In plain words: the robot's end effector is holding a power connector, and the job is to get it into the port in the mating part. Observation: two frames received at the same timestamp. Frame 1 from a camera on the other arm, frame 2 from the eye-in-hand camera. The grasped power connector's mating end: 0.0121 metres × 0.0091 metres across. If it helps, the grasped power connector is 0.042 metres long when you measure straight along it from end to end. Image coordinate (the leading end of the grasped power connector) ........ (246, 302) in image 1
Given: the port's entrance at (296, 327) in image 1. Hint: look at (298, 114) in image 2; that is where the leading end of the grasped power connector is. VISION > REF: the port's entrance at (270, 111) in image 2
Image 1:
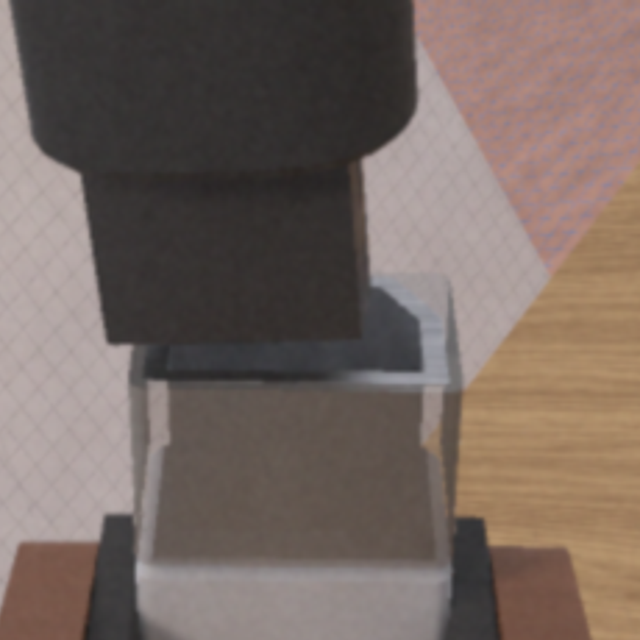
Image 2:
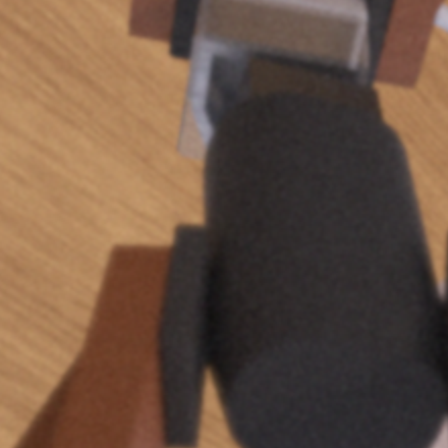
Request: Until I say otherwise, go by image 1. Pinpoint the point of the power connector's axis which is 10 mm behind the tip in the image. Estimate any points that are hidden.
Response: (224, 103)
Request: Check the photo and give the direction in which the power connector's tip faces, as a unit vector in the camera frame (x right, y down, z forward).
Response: [0.07, 0.80, 0.59]
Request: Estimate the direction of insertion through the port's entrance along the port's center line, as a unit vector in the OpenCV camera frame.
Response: [-0.02, 0.80, 0.60]
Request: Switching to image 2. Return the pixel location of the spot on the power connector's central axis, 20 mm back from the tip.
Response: (315, 237)
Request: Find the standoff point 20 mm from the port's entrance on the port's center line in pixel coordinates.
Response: (261, 227)
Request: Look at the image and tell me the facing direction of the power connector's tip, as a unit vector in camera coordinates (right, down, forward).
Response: [-0.10, -0.62, 0.78]
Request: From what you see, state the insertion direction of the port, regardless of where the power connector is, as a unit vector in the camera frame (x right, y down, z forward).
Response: [-0.01, -0.61, 0.80]
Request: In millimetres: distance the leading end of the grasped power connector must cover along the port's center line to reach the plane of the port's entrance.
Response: 1.9 mm
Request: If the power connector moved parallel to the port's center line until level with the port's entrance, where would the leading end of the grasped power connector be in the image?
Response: (299, 104)
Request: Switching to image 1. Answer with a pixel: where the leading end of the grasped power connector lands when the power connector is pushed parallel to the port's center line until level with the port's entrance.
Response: (246, 337)
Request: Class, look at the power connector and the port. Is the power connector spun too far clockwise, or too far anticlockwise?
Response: clockwise
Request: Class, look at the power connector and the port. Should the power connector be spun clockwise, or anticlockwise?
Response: anticlockwise
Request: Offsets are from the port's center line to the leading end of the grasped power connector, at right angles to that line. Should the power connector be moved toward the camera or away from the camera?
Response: away from the camera
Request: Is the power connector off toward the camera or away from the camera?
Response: toward the camera
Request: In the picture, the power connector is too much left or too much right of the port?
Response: Too much left
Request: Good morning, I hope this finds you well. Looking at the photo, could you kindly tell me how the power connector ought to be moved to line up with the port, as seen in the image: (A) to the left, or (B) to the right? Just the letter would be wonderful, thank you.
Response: B
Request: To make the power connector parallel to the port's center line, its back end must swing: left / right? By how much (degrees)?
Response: right, 5.2 degrees
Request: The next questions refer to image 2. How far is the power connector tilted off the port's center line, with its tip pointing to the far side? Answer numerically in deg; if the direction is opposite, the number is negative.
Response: -0.9
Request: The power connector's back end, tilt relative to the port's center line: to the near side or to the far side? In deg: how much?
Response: far side, 0.9 degrees
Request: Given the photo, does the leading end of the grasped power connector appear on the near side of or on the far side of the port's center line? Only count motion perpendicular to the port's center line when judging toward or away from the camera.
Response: near side
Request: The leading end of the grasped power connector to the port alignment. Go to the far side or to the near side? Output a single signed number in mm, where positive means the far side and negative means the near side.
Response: 0.9
